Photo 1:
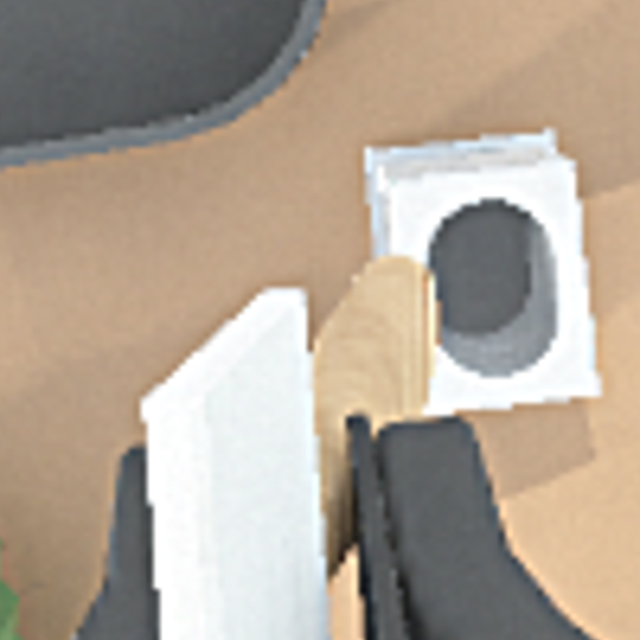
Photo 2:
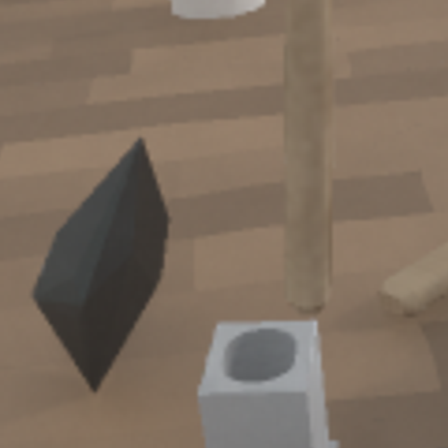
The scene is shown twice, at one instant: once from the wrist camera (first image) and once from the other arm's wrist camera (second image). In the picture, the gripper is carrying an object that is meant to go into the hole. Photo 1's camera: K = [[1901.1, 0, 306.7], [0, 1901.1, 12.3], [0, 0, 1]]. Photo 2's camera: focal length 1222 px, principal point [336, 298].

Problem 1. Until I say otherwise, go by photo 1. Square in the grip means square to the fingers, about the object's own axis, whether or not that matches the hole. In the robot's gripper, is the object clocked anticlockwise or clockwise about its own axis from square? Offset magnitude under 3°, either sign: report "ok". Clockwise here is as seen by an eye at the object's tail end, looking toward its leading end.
ok
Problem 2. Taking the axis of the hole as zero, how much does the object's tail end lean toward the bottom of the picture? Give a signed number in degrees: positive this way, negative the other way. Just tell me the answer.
-1
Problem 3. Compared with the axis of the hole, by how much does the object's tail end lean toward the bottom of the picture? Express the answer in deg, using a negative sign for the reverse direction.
-1
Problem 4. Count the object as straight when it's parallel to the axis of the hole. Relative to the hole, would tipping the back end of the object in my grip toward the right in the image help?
Yes
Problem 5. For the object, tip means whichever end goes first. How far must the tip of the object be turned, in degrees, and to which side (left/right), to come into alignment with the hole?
5 degrees, left
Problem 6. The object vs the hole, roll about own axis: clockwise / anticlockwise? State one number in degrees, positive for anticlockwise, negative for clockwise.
-2
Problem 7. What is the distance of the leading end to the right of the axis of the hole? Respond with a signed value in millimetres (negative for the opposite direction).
-12.0
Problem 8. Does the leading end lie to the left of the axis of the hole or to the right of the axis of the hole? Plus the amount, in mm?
left, 12.0 mm
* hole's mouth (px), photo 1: [493, 288]
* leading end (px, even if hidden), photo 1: [400, 314]
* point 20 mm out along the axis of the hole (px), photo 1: [508, 310]
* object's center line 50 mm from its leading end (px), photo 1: [370, 383]
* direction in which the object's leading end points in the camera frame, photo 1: [0.10, 0.03, 0.99]
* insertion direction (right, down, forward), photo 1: [0.01, 0.02, 1.00]
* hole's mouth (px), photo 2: [259, 354]
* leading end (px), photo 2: [309, 305]
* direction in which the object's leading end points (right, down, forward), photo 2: [-0.01, 0.86, 0.51]
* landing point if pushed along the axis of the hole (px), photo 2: [314, 352]
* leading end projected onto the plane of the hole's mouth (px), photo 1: [396, 301]
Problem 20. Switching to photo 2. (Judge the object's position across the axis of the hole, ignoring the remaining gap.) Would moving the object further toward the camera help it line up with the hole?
No
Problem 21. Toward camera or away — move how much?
1.6 mm away from the camera.
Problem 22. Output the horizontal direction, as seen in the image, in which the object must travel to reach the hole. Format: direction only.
left
